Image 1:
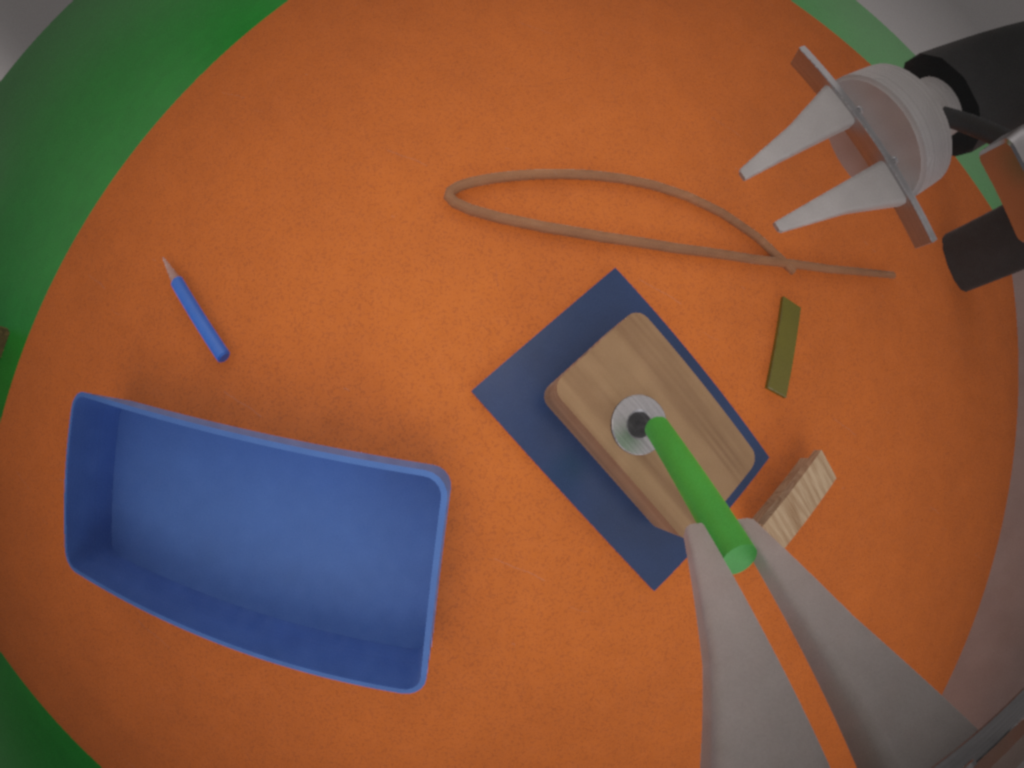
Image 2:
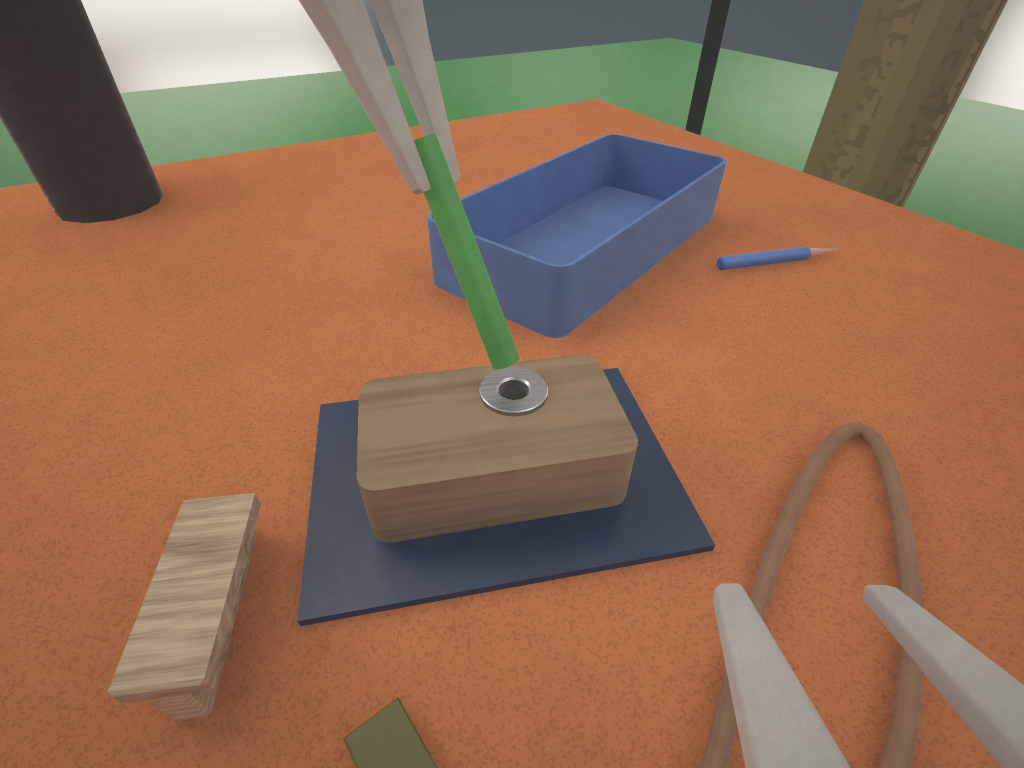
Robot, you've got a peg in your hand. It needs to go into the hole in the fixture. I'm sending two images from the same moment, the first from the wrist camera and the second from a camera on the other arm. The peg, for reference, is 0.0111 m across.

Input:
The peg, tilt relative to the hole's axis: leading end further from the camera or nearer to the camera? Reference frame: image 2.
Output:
Nearer
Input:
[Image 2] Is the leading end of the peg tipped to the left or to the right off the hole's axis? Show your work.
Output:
Leading end at (506, 363)
50 mm back along its center line: (457, 236)
If it were straight, that would be at (506, 241)
The difference has a component of 51.1 px to the left
At about 2.95 px/mm, that's 51.1 / 2.95 = 17.3 mm
Its tail end leans asin(17.3 / 50) = 20° that way, so its leading end points to the right
Final answer: Right
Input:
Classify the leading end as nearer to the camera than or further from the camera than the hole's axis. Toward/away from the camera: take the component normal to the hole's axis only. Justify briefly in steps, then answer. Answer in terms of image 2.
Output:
Image 2: leading end at (506, 363), hole at (513, 388)
Image 1: leading end at (657, 428), hole at (640, 424)
Let g be the gap along the axis, d the offset away from image 2's camera, and s the offset to the right in image 2
s ≈ -3.1 mm
In image 2 it looks 9.6 mm out along the axis: 0.75 g + 0.66 d + 0.01 s = 9.6
In image 1 it looks 7.2 mm out along the axis: 0.4 g - 0.83 d - 0.39 s = 7.2
Solving: g = 13.5 mm, d = -0.7 mm
Final answer: Nearer
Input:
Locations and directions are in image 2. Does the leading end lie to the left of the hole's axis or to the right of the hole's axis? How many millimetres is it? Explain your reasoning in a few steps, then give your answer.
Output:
Leading end at (506, 363), hole at (513, 388)
Gap along the axis ≈ 13.5 mm
Pushed straight in, it lands at (506, 389)
Its miss has a component of 7.6 px to the left
Scale that way ≈ 2.48 px/mm
Offset = 7.6 / 2.48 = 3.1 mm
Final answer: Left, 3.1 mm
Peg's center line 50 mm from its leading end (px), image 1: (699, 493)
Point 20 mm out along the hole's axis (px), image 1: (659, 422)
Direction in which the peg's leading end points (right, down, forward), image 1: [0.01, -0.34, 0.94]
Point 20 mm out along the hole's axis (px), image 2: (514, 348)
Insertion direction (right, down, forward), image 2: [-0.01, 0.75, 0.66]
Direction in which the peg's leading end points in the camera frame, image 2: [0.34, 0.88, 0.33]
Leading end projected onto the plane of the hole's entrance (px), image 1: (644, 429)
